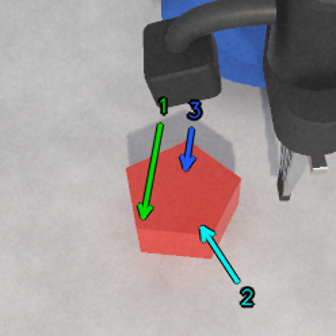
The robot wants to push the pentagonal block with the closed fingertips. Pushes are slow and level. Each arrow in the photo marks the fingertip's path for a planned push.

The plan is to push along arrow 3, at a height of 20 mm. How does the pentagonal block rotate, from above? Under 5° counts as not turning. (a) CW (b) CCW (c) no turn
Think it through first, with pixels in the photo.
The push goes from (191, 129) to (185, 168).
In the photo, it goes mostly down.
The center of mass is at (181, 201).
The push's line passes through the center of mass.
Pushing down, through the center of mass, slides it with almost no turn.
Answer: c
